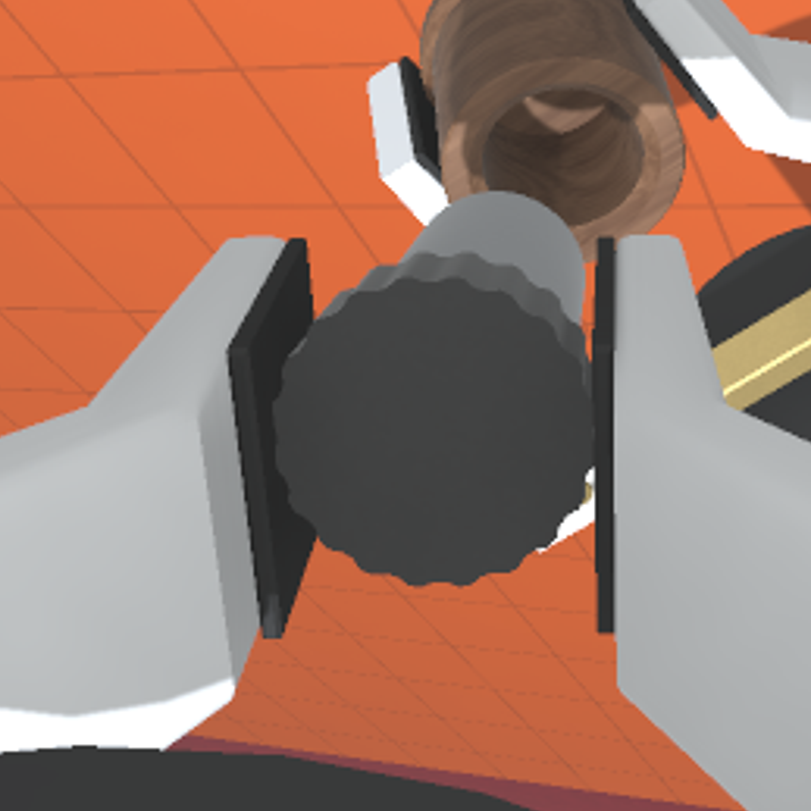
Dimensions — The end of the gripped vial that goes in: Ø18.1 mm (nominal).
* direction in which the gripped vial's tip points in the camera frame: [-0.05, -0.22, 0.97]

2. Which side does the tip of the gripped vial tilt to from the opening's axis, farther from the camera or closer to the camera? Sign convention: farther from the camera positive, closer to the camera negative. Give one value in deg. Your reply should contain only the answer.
25

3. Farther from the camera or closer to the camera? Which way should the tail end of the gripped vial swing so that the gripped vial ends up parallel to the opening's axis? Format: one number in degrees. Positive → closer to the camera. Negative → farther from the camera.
-25
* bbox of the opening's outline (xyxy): [483, 96, 646, 236]
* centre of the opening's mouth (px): x=565, y=168
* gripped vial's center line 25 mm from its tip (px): x=475, y=333
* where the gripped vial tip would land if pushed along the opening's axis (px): x=482, y=151

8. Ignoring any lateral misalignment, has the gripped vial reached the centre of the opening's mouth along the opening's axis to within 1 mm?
no

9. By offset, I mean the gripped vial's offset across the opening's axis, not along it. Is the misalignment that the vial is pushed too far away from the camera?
No

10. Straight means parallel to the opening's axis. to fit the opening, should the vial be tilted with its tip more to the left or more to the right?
left
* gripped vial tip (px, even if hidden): x=498, y=276
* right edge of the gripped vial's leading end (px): x=575, y=264
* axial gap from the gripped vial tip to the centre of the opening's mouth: 24.8 mm
